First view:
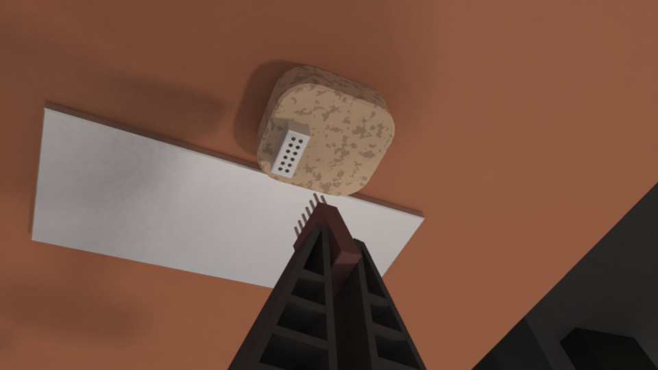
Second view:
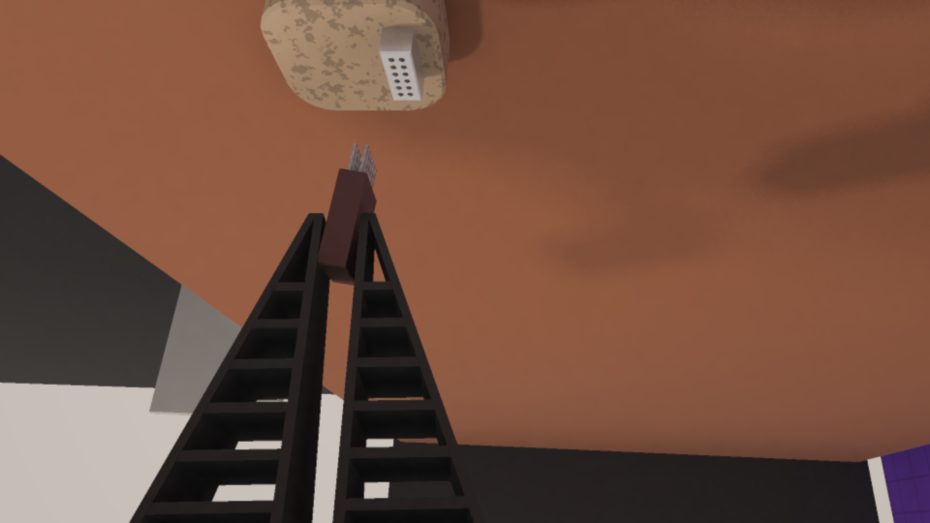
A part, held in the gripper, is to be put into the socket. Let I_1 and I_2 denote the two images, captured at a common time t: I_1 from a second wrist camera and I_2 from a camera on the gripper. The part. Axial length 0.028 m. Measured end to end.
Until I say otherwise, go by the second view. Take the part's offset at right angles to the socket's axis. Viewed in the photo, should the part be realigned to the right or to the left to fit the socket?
Right

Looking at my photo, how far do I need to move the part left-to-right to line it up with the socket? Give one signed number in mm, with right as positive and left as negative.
+6 mm

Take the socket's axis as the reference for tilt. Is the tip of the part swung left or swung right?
It's swung right.

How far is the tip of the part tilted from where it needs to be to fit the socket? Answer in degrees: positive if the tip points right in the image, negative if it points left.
+4.8°

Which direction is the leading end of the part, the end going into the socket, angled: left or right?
right

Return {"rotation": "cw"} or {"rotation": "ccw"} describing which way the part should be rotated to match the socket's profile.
{"rotation": "ccw"}

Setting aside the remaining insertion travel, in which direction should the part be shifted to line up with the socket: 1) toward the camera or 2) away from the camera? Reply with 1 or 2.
2

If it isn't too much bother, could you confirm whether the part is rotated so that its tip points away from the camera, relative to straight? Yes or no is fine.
No

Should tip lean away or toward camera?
away
